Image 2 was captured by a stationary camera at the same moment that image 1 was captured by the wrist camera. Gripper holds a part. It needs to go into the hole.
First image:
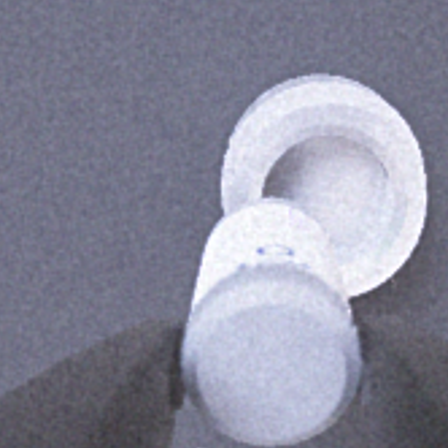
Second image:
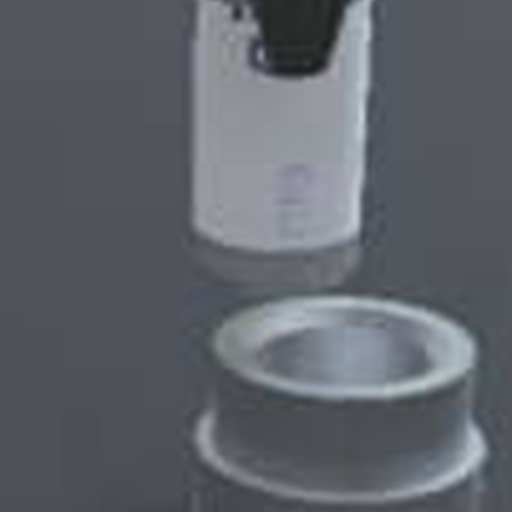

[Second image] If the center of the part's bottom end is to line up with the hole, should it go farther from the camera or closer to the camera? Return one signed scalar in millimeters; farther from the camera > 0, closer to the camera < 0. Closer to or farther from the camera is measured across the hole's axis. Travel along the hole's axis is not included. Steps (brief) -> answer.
The second image: leading end at [273, 272], hole at [343, 345]
The first image: leading end at [269, 258], hole at [327, 206]
Let g be the gap along the axis, d the offset away from the second image's camera, and s the offset to the right in the second image
s ≈ -9.3 mm
In the second image it looks 8.9 mm out along the axis: 0.93 g + 0.38 d + 0.01 s = 8.9
In the first image it looks -11.5 mm across the axis (right is positive): -0.85 d + 0.53 s = -11.5
Solving: g = 6.5 mm, d = 7.7 mm
=> -7.7
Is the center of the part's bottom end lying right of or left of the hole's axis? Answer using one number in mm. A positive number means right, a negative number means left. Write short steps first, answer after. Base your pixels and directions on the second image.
Leading end at [273, 272], hole at [343, 345]
Gap along the axis ≈ 6.5 mm
Pushed straight in, it lands at [272, 319]
Its miss has a component of 72.7 px left
Scale that way ≈ 7.79 px/mm
Offset = 72.7 / 7.79 = 9.3 mm
=> -9.3
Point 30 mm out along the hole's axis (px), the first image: [342, 259]
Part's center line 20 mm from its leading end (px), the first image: [270, 299]
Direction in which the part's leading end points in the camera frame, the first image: [-0.02, -0.41, 0.91]
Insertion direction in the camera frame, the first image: [-0.02, -0.41, 0.91]
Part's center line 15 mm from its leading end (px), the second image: [277, 159]
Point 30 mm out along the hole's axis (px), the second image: [355, 112]
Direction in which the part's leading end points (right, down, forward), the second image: [0.00, 0.89, 0.47]
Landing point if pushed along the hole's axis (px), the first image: [269, 247]
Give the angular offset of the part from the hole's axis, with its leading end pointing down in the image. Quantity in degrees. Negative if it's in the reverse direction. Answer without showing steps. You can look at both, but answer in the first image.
0
